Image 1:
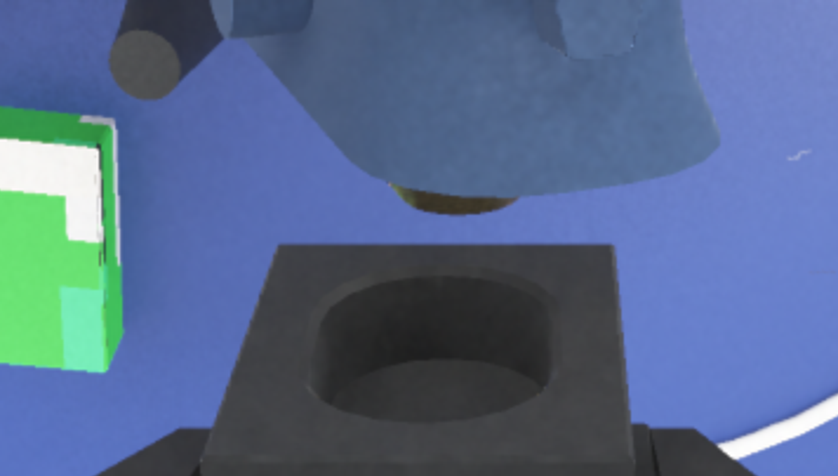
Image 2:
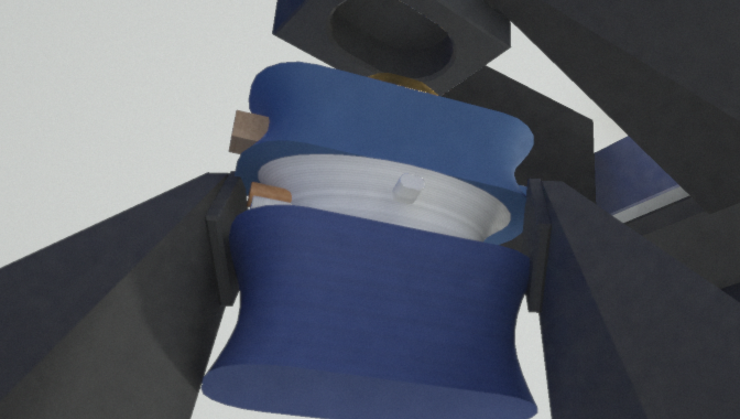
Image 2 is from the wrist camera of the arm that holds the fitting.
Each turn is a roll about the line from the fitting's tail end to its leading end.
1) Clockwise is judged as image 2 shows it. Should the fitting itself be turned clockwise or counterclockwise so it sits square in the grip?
counterclockwise
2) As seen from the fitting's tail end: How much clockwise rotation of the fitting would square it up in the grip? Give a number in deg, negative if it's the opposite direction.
-18.8
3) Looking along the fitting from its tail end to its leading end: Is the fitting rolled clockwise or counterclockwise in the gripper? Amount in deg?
clockwise, 18.8°
